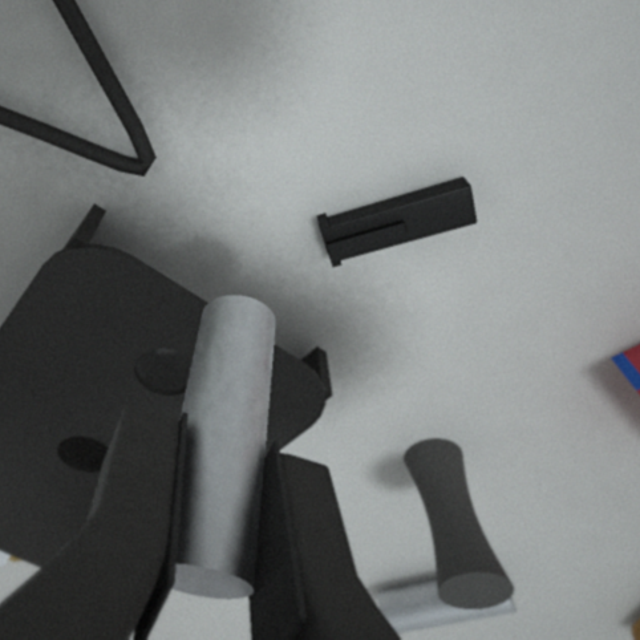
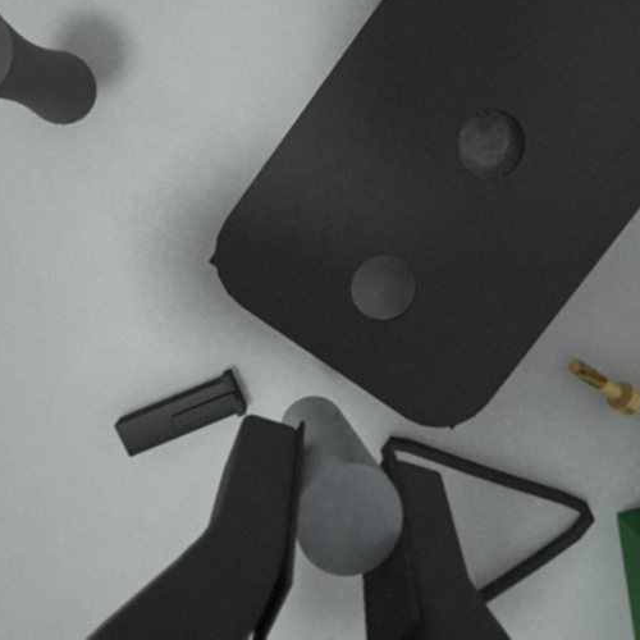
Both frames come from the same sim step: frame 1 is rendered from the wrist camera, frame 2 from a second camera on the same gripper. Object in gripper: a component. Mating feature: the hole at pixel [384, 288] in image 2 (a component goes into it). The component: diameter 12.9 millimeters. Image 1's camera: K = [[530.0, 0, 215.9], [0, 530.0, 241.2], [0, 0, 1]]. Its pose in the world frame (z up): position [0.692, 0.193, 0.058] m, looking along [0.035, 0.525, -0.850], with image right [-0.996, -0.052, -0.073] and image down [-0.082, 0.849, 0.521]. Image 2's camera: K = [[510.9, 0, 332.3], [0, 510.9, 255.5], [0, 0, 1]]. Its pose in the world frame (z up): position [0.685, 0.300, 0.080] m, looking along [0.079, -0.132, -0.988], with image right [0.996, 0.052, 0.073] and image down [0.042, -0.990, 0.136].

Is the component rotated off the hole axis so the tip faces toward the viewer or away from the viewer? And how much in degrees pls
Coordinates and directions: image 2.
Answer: 10° away

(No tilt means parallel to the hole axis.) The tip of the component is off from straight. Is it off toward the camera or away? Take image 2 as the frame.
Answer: away

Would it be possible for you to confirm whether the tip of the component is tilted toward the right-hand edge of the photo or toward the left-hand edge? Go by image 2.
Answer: It is tilted toward the left-hand edge.

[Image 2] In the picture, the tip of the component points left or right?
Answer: left

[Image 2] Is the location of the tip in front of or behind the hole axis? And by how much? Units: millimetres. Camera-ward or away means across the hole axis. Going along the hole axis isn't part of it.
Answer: 20 mm behind

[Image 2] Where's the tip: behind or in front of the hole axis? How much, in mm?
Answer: 20 mm behind
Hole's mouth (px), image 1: (166, 372)
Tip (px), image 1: (238, 319)
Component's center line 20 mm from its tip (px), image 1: (223, 425)
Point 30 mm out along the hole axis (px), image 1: (139, 500)
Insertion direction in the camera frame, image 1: [0.07, -0.52, 0.85]
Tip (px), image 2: (312, 429)
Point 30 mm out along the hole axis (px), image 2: (418, 327)
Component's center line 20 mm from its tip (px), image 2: (326, 462)
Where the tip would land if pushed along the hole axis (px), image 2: (311, 404)
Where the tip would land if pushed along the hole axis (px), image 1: (240, 281)

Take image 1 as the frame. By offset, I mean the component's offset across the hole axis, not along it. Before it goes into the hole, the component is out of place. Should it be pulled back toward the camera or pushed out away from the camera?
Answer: Pushed out

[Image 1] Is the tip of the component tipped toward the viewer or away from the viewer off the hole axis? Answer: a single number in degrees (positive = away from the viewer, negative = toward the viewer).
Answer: -12

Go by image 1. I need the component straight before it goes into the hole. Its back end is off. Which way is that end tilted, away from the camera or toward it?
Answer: Away from the camera.
